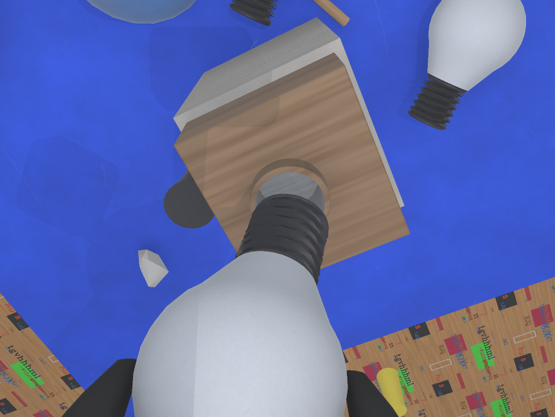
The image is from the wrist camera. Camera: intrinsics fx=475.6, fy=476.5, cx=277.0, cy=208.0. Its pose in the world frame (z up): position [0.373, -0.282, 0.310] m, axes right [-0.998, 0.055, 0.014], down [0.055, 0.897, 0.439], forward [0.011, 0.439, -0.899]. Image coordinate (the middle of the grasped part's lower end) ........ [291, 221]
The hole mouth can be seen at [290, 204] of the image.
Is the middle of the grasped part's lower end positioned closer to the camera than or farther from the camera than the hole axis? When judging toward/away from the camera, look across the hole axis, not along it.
closer
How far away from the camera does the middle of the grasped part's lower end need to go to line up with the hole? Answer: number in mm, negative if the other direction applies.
5.5
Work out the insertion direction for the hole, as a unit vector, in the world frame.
[0.00, 0.00, -1.00]
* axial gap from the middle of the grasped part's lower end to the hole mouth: 24.1 mm
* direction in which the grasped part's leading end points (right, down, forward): [0.23, -0.65, 0.72]
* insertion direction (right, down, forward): [-0.01, -0.44, 0.90]
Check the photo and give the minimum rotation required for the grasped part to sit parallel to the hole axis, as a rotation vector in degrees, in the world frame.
[15, -15, 0]
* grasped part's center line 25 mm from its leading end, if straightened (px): [294, 263]
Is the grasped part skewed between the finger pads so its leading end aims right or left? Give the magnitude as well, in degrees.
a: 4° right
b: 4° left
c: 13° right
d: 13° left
c
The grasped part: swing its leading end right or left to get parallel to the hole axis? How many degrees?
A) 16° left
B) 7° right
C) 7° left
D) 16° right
A
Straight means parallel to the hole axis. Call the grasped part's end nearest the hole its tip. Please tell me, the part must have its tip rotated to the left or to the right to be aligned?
To the left.
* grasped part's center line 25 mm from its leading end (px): [272, 279]
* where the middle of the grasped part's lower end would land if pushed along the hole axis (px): [288, 191]
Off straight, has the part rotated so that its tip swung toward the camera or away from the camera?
Toward the camera
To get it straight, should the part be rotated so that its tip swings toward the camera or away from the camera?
Away from the camera
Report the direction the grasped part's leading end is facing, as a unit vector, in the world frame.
[-0.26, -0.26, -0.93]
